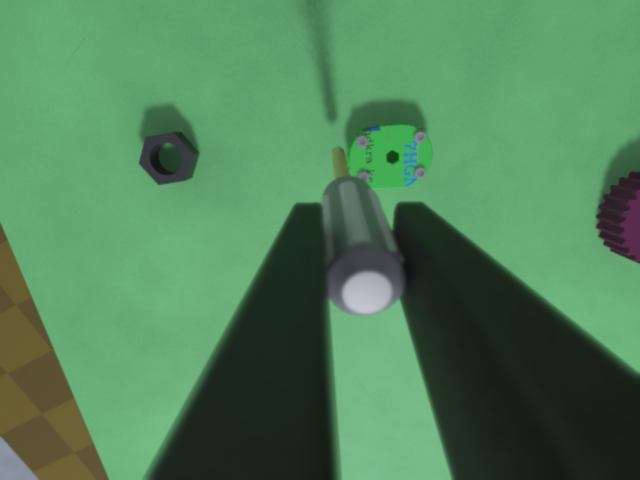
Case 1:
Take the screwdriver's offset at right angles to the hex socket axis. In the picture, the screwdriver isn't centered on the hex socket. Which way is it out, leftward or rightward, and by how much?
Leftward, 22.3 mm
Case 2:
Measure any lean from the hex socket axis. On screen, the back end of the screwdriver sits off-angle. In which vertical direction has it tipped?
Down
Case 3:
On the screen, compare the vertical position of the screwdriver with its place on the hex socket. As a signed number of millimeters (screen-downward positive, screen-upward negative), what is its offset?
-2.1 mm
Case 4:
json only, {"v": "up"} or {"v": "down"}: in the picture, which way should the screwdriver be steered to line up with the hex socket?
{"v": "down"}
